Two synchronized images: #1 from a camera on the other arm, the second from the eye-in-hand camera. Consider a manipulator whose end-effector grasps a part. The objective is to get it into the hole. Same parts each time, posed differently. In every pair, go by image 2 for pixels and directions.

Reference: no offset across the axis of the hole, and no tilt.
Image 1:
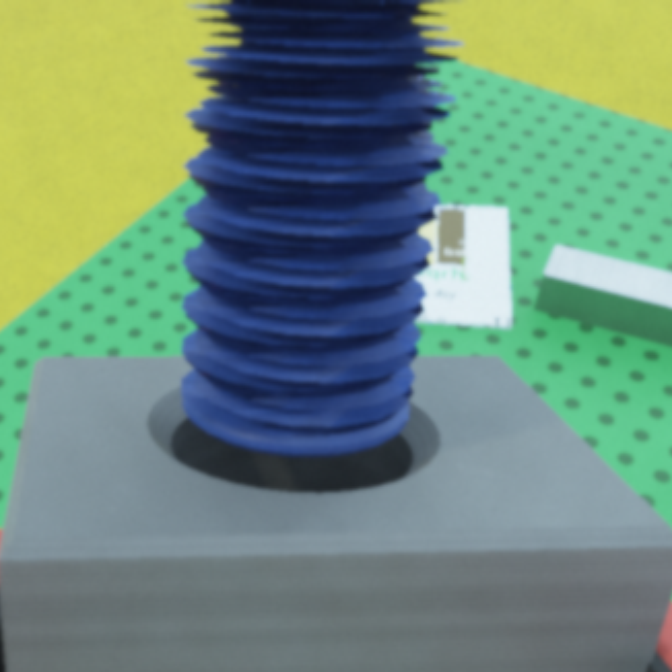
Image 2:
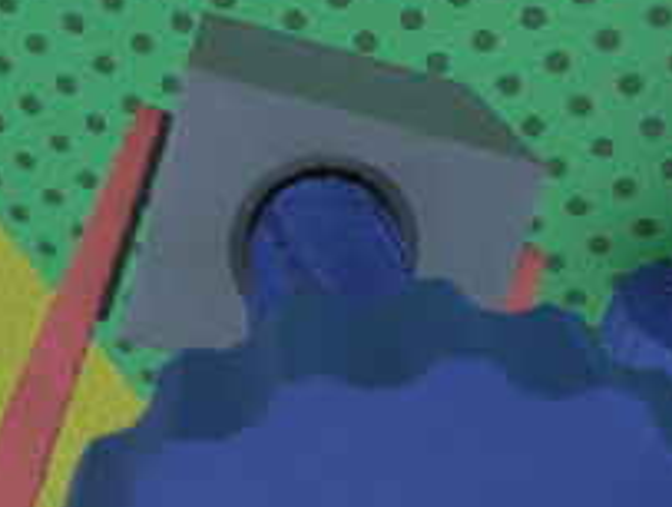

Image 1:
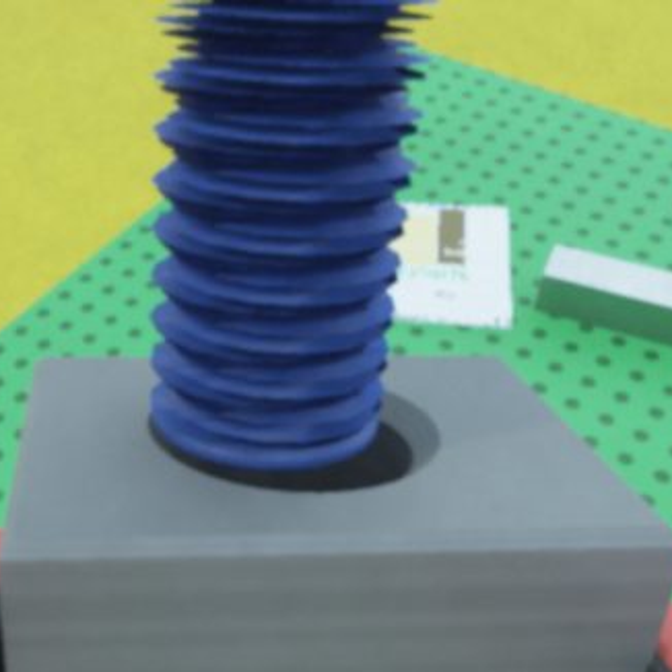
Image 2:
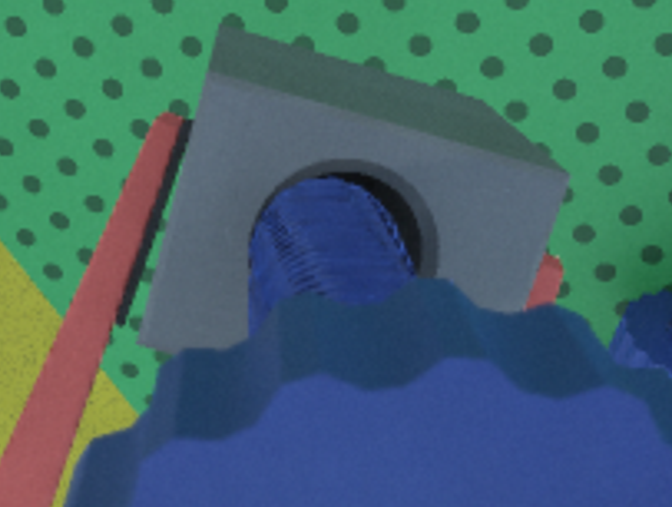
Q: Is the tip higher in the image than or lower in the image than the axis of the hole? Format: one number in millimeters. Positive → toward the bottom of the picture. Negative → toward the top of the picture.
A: 0
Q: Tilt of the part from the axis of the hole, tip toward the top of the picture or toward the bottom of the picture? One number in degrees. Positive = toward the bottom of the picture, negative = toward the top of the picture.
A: -1
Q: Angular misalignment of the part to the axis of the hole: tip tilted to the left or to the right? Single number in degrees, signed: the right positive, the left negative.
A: 0
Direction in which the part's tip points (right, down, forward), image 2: [0.00, -0.39, 0.92]

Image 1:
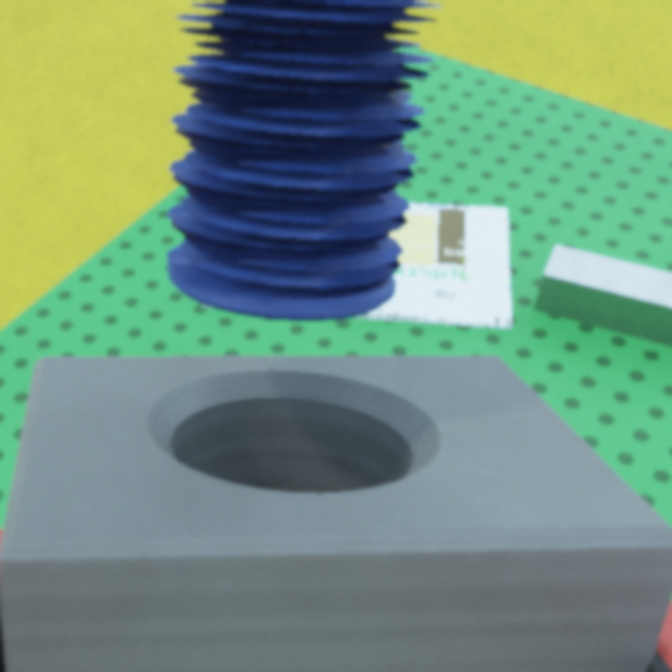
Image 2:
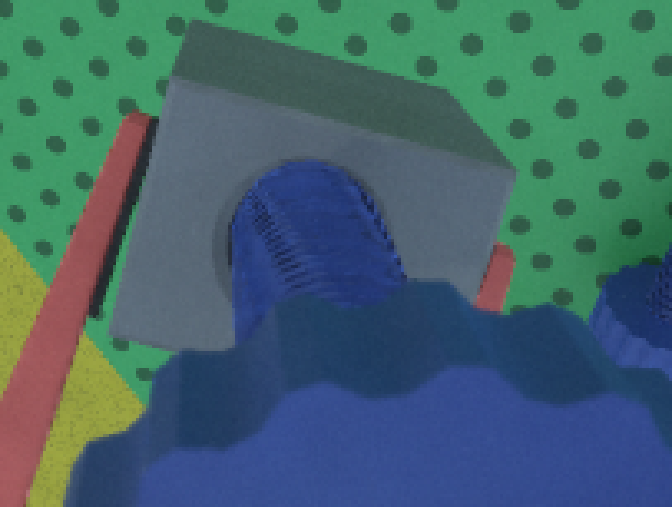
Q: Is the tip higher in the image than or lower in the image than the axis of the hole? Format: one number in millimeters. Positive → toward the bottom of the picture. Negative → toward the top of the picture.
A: -4
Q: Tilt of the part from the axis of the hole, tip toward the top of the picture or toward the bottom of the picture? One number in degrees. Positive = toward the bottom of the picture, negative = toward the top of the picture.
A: -1
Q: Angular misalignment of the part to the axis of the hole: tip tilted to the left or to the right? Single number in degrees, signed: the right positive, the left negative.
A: -1
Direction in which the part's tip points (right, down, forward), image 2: [-0.02, -0.41, 0.91]

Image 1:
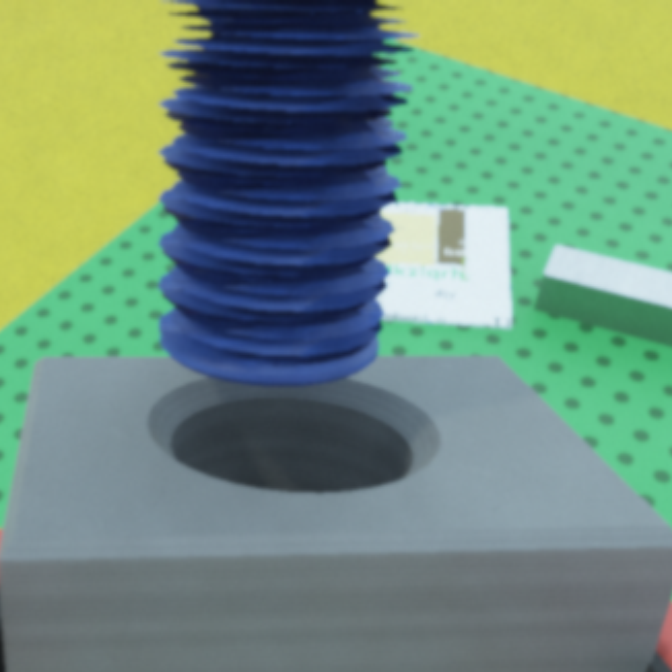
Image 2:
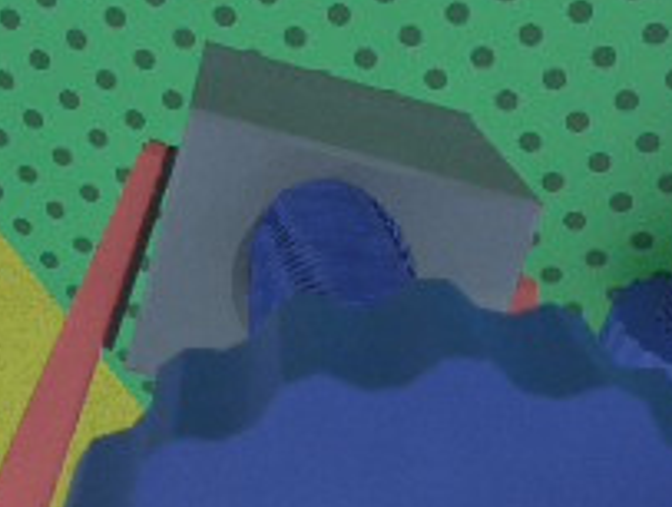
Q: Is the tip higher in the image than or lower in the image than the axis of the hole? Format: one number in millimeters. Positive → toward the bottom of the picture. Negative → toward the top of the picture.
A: -5
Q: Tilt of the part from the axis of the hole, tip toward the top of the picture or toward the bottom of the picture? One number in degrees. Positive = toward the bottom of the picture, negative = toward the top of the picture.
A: 0
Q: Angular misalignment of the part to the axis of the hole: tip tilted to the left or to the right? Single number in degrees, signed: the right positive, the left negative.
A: 0
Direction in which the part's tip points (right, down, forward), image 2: [0.00, -0.39, 0.92]
